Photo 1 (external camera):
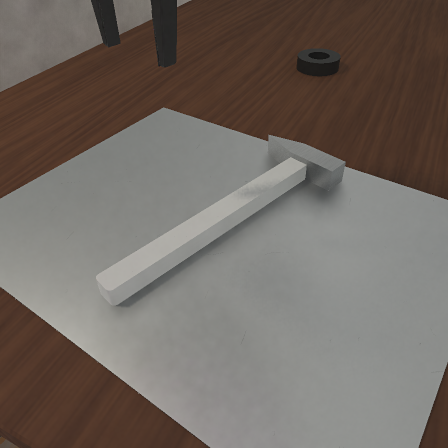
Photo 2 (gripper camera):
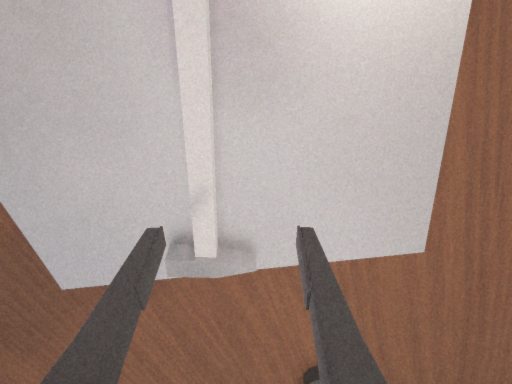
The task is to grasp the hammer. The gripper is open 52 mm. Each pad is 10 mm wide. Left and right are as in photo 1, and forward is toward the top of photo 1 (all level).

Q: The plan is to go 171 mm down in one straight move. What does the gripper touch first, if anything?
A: The hammer
